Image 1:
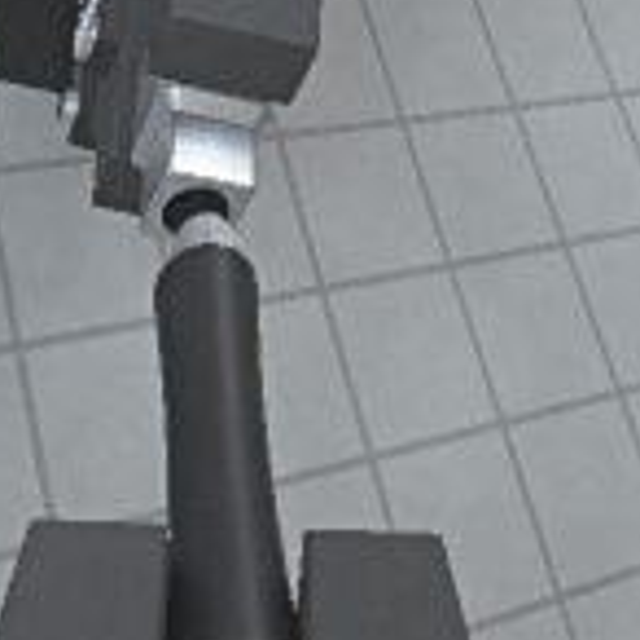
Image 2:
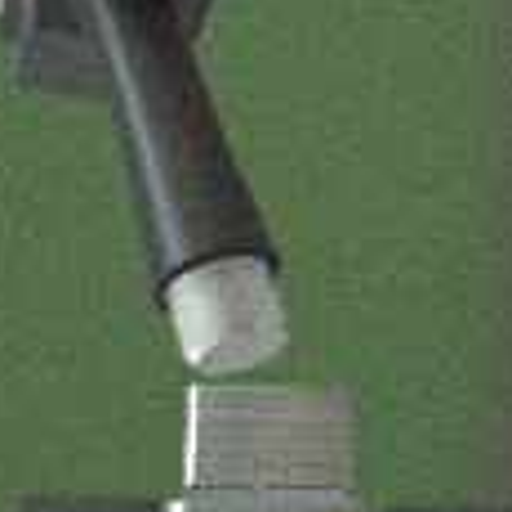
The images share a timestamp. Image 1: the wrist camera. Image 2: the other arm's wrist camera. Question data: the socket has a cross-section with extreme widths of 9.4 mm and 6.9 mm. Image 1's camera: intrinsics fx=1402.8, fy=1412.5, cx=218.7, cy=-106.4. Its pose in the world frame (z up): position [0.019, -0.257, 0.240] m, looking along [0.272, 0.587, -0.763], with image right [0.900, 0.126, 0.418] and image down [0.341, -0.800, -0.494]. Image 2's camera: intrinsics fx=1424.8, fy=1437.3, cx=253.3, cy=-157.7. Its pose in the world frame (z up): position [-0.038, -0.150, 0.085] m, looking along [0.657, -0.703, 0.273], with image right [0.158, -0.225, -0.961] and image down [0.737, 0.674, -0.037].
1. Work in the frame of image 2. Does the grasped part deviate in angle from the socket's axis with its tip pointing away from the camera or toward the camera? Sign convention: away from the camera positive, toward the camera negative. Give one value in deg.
-0.4
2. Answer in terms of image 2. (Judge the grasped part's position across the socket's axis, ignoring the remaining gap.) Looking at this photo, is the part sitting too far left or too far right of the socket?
It's sitting too far left.
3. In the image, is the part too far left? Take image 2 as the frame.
Yes
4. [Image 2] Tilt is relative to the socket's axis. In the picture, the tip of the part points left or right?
right
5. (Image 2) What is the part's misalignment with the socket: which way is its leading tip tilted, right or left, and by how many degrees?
Right, 18.6 degrees
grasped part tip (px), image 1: [201, 244]
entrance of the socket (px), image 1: [195, 213]
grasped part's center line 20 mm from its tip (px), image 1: [213, 396]
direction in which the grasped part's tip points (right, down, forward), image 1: [-0.06, -0.42, 0.90]
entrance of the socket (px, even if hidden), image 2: [269, 414]
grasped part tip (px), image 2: [240, 352]
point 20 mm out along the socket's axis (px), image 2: [272, 193]
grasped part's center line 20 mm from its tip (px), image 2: [176, 154]
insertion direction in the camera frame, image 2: [-0.02, 0.67, -0.74]
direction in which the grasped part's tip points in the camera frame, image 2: [0.30, 0.63, -0.71]
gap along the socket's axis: 5.2 mm
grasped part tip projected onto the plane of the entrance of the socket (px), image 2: [238, 414]
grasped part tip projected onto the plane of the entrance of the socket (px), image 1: [204, 200]
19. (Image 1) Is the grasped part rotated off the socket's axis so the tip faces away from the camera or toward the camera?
away
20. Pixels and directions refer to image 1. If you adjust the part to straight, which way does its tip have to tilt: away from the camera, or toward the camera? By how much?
Toward the camera, 18.0 degrees
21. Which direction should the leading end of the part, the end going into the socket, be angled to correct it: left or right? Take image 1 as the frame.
right
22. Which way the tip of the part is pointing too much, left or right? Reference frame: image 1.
It points too much to the left.
